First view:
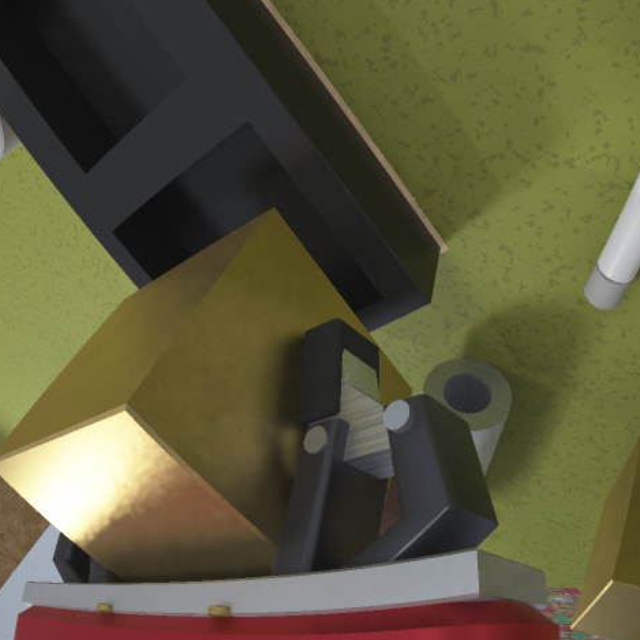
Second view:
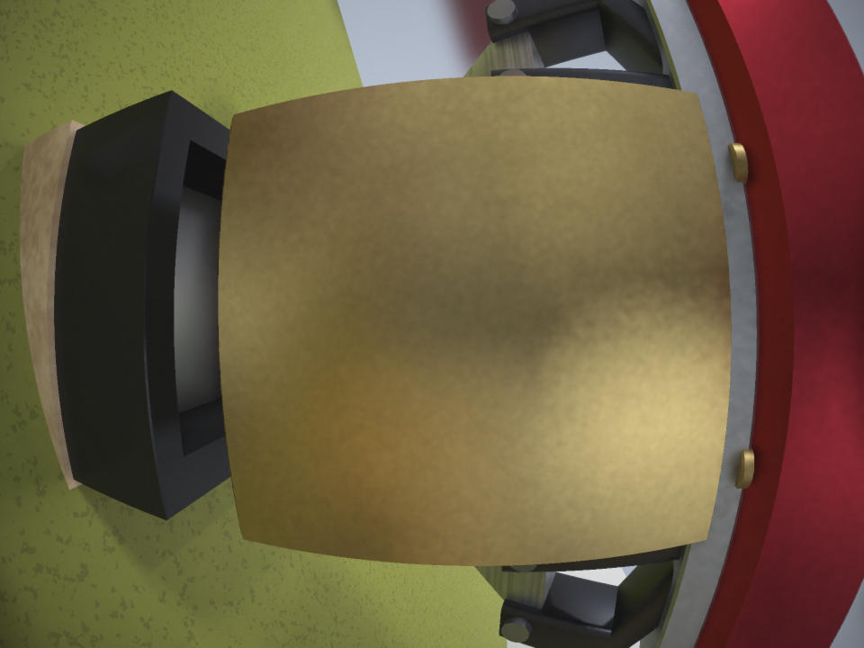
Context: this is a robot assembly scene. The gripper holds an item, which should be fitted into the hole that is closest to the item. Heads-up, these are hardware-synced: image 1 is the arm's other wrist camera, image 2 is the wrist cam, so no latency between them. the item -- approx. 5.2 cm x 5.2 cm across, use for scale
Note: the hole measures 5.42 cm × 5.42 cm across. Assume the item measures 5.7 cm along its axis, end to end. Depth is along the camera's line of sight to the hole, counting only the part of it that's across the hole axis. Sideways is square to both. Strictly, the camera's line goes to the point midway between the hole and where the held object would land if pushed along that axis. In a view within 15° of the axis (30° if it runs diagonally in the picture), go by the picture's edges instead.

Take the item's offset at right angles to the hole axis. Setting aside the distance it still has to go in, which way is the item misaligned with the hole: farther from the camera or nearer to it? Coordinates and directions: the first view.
Farther
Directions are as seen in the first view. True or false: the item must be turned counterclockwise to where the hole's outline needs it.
True
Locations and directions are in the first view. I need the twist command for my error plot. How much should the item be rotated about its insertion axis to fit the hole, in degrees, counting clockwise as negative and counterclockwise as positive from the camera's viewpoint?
2°
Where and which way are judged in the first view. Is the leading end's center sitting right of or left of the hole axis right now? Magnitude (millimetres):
Right, 15.1 mm
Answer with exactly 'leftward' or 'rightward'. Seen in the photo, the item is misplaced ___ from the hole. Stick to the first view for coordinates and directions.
rightward
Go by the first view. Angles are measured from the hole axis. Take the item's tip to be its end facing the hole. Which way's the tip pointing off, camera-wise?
Toward the camera.
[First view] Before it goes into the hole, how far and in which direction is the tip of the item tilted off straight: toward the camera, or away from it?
3° toward the camera
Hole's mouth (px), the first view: [238, 263]
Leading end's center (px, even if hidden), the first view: [261, 342]
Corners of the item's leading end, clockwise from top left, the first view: [128, 298], [274, 209], [409, 386], [253, 437]
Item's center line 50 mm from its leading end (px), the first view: [166, 513]
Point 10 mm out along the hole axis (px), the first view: [223, 283]
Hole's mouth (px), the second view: [255, 299]
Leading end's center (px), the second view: [307, 325]
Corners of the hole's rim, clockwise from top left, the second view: [190, 139], [308, 207], [304, 394], [183, 456]
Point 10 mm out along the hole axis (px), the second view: [295, 299]
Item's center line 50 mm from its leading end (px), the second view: [606, 318]
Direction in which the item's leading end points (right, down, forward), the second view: [-0.99, 0.02, 0.11]
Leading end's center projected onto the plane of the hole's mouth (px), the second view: [217, 322]
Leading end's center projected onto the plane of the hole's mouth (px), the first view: [285, 297]
